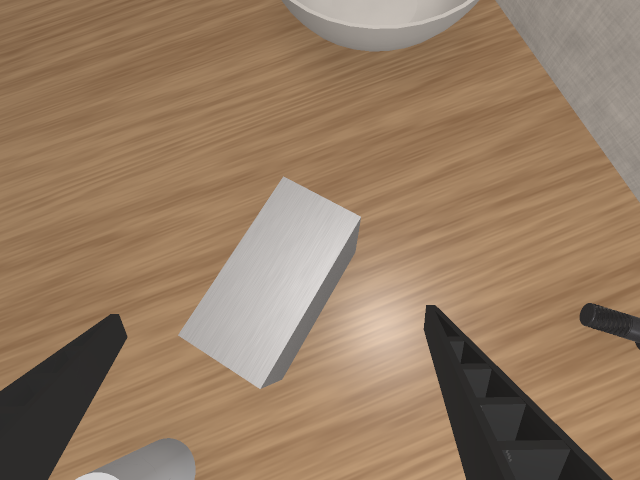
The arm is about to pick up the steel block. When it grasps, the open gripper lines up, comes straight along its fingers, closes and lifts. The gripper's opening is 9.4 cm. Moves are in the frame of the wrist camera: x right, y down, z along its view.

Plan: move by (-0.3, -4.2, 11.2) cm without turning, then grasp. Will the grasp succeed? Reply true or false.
false

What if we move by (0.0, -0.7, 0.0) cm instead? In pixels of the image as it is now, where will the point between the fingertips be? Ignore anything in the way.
(271, 298)

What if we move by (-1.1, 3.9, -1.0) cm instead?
(227, 467)
